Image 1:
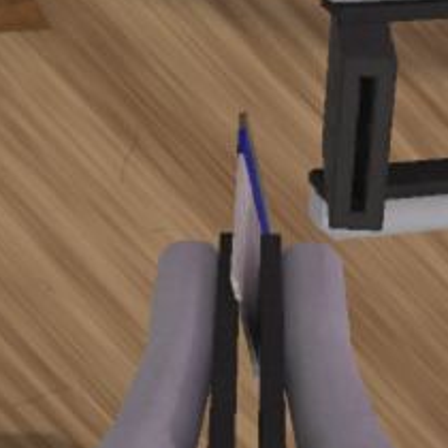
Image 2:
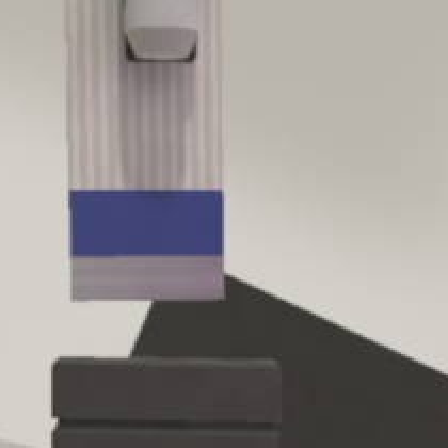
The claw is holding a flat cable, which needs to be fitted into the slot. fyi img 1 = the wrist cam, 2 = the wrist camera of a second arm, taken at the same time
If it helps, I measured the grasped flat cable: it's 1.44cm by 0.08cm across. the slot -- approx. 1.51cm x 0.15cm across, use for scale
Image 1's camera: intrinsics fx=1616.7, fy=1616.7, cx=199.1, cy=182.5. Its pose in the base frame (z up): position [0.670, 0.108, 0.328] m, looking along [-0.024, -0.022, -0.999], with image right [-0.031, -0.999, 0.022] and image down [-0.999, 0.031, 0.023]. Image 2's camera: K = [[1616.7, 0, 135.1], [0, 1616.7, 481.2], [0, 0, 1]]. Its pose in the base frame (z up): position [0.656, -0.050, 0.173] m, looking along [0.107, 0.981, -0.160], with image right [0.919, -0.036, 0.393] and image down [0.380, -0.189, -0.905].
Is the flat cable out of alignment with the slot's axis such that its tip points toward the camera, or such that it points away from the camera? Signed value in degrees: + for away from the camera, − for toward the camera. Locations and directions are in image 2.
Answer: -1

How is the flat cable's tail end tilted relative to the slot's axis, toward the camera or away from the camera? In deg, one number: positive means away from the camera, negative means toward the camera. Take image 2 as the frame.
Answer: +1

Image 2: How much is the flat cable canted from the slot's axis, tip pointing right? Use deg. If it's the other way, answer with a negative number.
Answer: +2

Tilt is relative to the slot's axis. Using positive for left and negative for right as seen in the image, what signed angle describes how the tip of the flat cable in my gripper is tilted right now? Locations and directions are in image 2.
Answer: -2°

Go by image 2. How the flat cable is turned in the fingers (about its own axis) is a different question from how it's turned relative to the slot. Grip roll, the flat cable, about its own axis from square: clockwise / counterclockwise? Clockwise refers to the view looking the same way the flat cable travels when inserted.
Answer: Counterclockwise

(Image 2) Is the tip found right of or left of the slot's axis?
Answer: Left

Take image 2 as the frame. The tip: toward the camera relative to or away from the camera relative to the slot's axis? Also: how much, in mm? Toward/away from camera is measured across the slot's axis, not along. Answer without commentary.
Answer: 10.7 mm away

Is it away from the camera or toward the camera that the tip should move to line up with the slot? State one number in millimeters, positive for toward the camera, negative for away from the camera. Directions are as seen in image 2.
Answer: +10.7

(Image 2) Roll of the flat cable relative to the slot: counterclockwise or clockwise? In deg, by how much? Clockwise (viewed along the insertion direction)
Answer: 15° counterclockwise

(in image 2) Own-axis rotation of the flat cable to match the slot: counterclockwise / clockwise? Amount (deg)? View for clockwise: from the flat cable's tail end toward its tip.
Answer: 15° clockwise

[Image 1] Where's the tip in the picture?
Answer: (257, 176)

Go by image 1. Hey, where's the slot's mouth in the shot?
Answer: (362, 147)

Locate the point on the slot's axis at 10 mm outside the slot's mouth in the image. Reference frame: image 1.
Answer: (368, 186)

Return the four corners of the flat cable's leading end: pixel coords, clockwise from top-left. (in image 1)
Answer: (239, 113), (247, 111), (275, 238), (268, 239)

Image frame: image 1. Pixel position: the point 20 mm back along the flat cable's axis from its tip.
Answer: (254, 271)

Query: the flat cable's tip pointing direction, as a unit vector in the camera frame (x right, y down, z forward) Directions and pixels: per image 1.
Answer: [0.05, -0.43, 0.90]

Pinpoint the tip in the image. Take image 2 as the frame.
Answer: (148, 300)

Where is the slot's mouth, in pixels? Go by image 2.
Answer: (166, 359)

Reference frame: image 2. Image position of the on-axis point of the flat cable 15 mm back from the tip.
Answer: (145, 133)

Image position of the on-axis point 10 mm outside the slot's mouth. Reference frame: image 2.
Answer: (168, 241)

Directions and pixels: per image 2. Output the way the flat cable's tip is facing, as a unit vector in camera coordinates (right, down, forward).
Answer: [0.02, 0.99, 0.11]

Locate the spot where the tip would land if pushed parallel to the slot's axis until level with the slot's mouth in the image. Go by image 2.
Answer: (147, 353)

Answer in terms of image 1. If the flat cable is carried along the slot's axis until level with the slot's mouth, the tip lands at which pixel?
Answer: (258, 158)

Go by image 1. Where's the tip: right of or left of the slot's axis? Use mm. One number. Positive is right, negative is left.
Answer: -10.8

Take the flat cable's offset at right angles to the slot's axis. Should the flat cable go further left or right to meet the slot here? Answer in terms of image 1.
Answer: right
